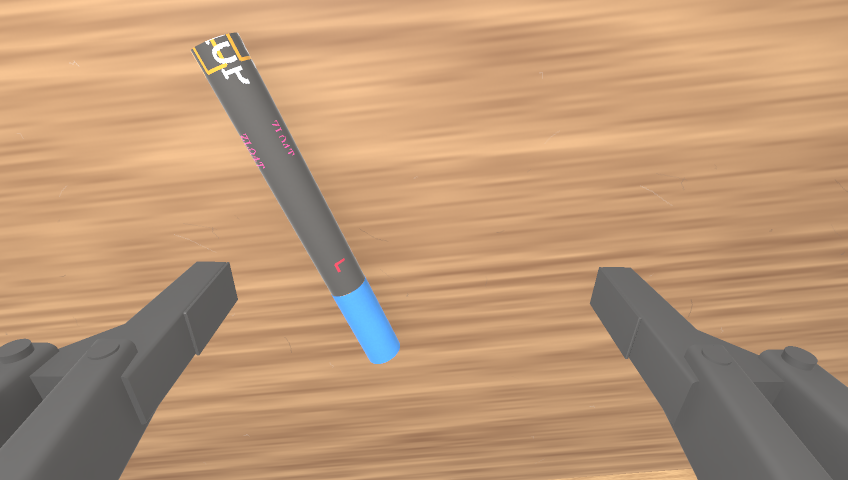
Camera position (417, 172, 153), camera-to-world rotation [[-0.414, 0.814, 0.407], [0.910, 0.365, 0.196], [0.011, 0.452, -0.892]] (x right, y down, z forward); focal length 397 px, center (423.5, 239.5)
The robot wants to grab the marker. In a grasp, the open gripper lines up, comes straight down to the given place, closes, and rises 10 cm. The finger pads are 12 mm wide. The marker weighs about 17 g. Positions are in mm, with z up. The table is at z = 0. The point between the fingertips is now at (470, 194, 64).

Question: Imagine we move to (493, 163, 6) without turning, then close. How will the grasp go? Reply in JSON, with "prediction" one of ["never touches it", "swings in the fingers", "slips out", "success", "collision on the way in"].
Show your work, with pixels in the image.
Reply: Open fingertips: (203, 218) and (440, 222)
Their height above the table: 6 mm
Way in: clear.
The fingers overlap it by 10 mm from their tips.
Width at the pads: 21 mm
Once gripped, the pads press on it head-on.
Weight: about 17 g
Center of mass: (316, 226), 2 mm horizontally from the middle of where it's gripped
The pads can hold that.
Answer: {"prediction": "success"}

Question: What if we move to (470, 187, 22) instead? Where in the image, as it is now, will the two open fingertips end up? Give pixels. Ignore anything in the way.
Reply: (263, 209) and (531, 213)

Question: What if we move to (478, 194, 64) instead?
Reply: (227, 303) and (577, 307)

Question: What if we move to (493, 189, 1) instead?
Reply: (271, 238) and (494, 241)

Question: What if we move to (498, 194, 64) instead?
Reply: (212, 356) and (537, 359)

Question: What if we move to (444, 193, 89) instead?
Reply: (200, 243) and (725, 251)

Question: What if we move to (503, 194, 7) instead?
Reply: (273, 266) and (496, 269)

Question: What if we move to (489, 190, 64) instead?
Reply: (203, 326) and (542, 330)
